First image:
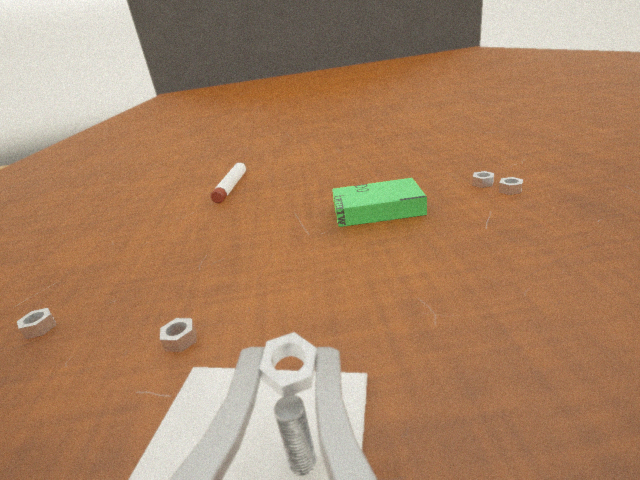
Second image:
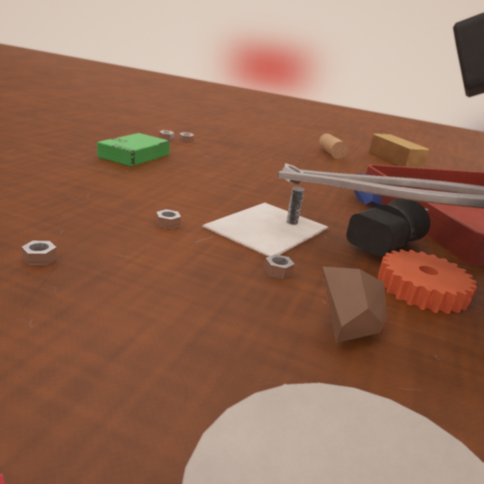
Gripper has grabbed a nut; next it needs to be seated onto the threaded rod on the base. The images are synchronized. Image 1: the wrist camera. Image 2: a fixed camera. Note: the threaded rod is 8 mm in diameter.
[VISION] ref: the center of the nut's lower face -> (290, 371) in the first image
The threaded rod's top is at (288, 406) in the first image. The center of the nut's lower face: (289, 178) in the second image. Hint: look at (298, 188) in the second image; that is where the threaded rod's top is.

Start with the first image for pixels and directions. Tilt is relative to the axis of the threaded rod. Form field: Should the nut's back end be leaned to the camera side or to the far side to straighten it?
The back end should be leaned 17° to the far side.

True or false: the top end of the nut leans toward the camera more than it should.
True

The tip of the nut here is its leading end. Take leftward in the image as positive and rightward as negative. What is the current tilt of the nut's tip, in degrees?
3°

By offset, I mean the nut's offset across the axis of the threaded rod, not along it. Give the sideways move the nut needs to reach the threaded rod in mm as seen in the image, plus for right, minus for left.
-2 mm

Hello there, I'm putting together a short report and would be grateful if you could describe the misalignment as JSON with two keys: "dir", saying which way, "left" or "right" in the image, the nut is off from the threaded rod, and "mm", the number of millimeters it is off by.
{"dir": "right", "mm": 2}

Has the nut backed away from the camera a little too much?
Yes
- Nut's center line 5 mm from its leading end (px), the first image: (288, 361)
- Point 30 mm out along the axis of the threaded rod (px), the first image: (265, 312)
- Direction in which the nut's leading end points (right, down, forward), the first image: [0.00, 0.72, 0.70]
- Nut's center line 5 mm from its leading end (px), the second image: (293, 171)
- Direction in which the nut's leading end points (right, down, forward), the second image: [-0.42, 0.81, 0.42]
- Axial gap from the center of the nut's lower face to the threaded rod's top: 4 mm
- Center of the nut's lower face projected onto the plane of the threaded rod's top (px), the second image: (288, 185)
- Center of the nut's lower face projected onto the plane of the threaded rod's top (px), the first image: (292, 382)
